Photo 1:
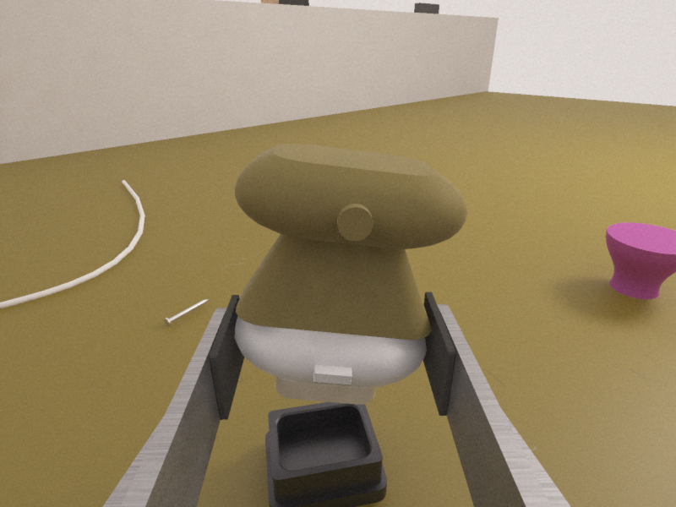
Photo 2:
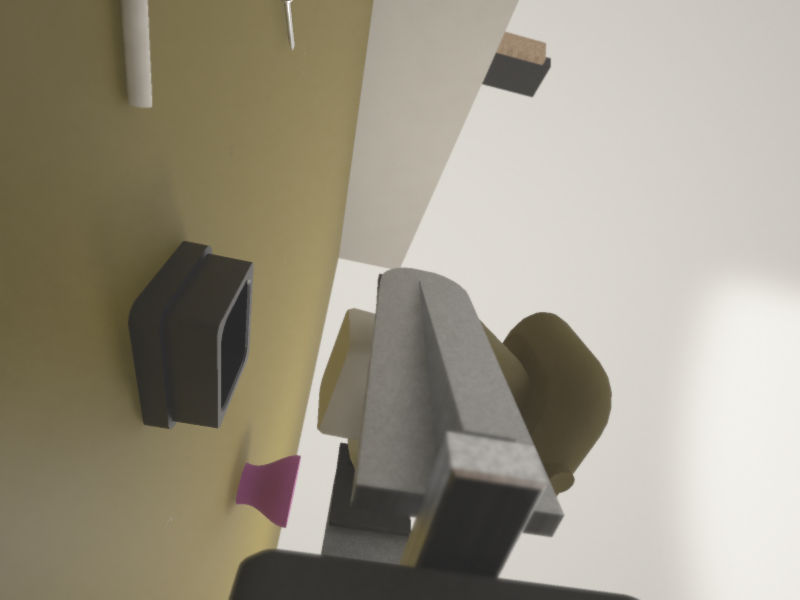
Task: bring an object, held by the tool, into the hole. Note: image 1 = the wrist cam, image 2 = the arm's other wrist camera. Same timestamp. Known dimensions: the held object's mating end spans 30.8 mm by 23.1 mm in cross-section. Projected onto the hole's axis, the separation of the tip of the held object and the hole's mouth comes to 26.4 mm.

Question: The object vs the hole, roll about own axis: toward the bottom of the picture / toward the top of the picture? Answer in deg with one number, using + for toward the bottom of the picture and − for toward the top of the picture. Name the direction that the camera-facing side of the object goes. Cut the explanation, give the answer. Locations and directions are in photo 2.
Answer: -10.2

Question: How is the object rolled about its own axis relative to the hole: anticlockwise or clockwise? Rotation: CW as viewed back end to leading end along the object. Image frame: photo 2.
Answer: Clockwise

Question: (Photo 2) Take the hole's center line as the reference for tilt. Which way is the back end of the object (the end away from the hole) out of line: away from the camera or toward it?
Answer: Away from the camera

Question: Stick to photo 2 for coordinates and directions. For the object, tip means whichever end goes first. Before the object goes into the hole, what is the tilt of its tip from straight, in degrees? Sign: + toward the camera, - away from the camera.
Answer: +8.8°

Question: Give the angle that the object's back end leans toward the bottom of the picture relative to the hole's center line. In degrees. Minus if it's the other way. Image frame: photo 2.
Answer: 2.9
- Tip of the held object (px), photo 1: (324, 378)
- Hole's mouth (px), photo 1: (322, 434)
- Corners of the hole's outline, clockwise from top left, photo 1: (275, 415), (357, 403), (373, 454), (280, 471)
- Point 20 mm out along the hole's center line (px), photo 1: (321, 391)
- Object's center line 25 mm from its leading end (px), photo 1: (333, 310)
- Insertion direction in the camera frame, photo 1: [0.01, 0.90, 0.44]
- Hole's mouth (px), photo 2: (236, 344)
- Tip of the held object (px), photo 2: (333, 368)
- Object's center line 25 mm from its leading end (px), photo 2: (417, 387)
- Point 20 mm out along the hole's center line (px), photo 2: (310, 358)
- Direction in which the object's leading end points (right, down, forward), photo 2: [-0.93, -0.26, -0.26]
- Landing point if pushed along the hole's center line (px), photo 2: (234, 350)
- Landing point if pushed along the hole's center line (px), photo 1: (326, 436)
